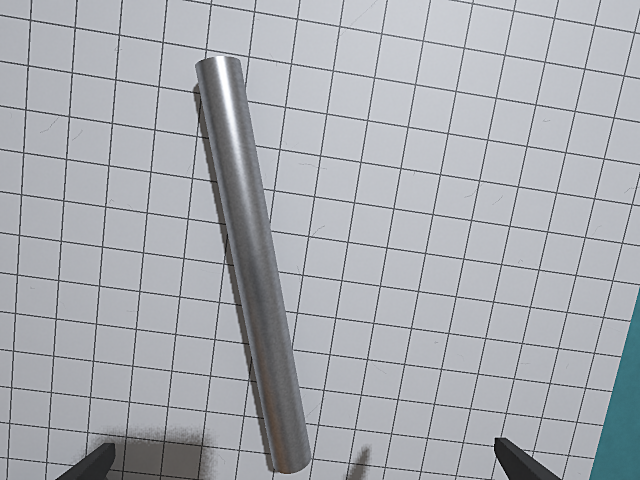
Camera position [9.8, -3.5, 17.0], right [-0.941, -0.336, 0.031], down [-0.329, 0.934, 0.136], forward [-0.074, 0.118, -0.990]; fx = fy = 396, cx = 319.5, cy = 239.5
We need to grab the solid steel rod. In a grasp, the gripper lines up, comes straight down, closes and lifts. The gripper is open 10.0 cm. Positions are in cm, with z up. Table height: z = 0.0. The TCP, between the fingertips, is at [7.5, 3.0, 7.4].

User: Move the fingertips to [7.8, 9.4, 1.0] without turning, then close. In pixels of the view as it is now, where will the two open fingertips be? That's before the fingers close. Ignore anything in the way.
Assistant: [138, 479] and [366, 475]

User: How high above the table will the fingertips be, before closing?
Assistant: 1.0 cm

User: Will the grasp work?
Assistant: No.

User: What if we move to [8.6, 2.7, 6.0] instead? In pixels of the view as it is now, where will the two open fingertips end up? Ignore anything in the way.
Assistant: [105, 400] and [444, 396]

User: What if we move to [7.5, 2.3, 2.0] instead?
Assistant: [186, 344] and [437, 342]

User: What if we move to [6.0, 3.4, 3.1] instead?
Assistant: [207, 396] and [473, 393]
